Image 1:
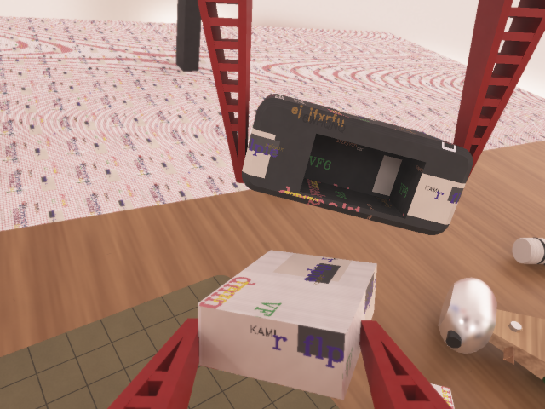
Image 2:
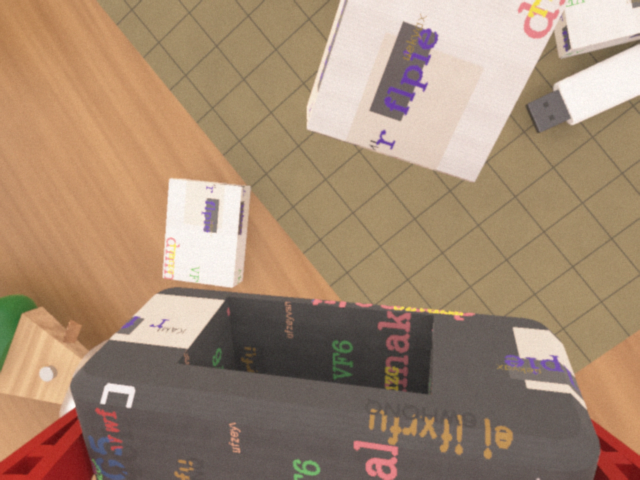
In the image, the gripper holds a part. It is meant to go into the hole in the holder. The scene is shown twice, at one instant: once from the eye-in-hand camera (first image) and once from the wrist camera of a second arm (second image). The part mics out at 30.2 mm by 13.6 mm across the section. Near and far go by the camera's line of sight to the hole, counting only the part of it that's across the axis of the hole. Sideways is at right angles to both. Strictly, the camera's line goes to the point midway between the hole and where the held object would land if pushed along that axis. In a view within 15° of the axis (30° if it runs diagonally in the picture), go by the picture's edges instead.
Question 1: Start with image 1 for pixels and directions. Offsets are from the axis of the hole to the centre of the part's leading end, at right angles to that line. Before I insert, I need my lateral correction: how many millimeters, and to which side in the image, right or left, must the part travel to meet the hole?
23 mm, right

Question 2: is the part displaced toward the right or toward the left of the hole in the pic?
toward the left

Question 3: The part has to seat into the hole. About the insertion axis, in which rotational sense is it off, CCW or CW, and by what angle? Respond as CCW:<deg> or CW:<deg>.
CCW:14

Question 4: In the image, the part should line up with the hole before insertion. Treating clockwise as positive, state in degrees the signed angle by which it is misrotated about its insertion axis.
-14°

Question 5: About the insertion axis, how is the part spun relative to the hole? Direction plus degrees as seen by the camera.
CCW 14°

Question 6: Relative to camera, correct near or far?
Near

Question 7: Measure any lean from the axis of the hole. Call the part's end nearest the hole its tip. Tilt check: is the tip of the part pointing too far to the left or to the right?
right

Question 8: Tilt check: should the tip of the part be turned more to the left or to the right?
left

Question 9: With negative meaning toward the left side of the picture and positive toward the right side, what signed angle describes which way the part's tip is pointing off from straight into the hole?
+15°

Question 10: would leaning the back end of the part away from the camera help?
yes

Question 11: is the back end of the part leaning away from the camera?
no

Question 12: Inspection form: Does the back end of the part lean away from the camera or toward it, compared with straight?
The back end leans 14° toward the camera.
